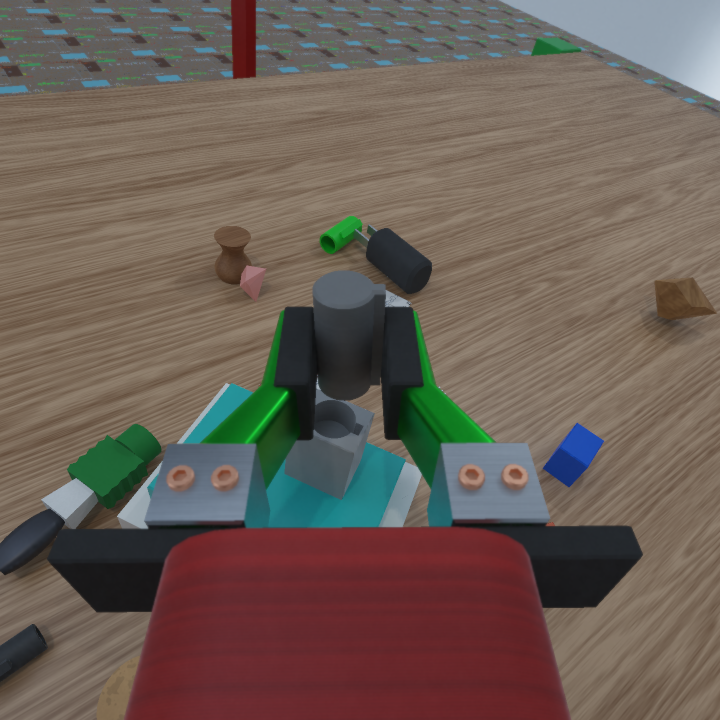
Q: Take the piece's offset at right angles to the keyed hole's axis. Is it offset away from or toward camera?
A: Toward
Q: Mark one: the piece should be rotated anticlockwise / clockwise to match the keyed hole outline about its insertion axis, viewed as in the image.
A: clockwise
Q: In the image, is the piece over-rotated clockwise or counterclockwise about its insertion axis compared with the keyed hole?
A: counterclockwise
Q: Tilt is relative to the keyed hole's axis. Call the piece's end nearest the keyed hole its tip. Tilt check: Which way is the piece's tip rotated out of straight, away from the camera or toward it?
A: The tip is rotated 2° toward the camera.
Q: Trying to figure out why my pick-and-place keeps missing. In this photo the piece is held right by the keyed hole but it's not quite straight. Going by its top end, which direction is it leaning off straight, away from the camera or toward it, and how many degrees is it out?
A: Away from the camera, 2°
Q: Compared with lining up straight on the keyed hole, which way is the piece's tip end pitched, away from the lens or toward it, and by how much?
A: Toward the lens, 2°
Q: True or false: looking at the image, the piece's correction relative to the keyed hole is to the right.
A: False
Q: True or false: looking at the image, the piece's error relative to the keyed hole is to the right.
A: True
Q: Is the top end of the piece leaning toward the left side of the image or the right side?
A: Left side
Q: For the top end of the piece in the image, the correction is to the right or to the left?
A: right
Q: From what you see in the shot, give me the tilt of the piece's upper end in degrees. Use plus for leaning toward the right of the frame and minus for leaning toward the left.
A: -8°
